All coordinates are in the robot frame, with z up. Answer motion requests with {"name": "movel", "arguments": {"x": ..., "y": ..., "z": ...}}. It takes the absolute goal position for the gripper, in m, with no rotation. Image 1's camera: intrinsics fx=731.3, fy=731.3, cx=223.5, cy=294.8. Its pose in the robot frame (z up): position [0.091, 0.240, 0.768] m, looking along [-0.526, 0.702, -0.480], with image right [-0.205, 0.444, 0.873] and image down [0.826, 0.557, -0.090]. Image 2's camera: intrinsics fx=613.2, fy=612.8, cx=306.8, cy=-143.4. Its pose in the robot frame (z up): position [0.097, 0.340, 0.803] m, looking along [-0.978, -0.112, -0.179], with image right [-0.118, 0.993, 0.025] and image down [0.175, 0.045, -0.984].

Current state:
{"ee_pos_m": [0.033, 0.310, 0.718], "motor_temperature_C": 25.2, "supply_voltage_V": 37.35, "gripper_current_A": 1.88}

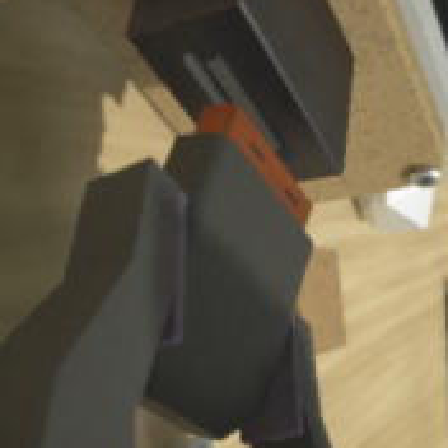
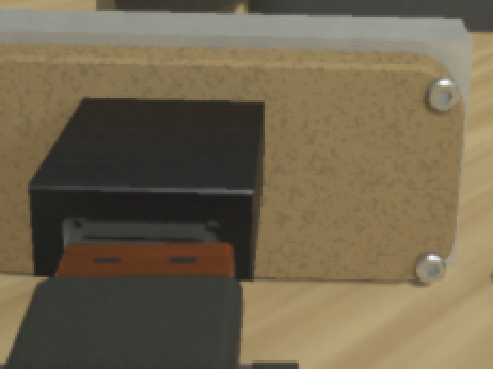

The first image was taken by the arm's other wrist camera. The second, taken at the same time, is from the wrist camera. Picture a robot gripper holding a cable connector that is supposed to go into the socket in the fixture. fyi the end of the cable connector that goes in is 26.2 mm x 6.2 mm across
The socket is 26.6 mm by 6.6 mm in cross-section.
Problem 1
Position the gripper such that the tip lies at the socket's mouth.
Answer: {"name": "movel", "arguments": {"x": 0.027, "y": 0.306, "z": 0.716}}
